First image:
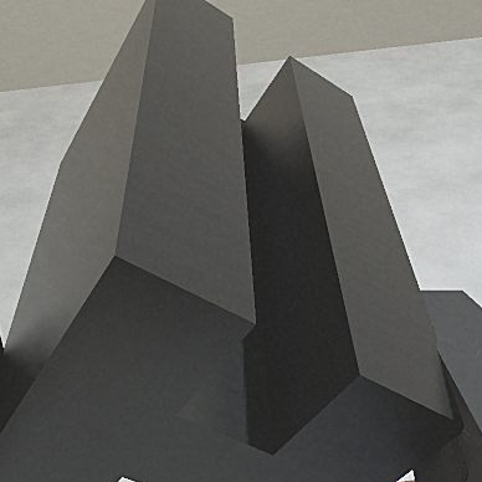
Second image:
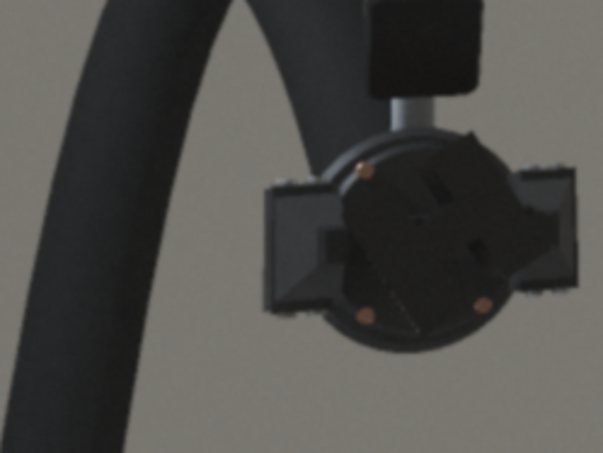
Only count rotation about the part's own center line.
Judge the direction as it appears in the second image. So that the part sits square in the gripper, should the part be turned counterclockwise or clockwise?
Clockwise

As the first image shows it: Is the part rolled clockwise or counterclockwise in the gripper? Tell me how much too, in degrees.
31° clockwise

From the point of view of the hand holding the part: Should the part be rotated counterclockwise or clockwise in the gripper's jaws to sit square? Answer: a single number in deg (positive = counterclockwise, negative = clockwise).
31

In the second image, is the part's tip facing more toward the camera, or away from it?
Toward
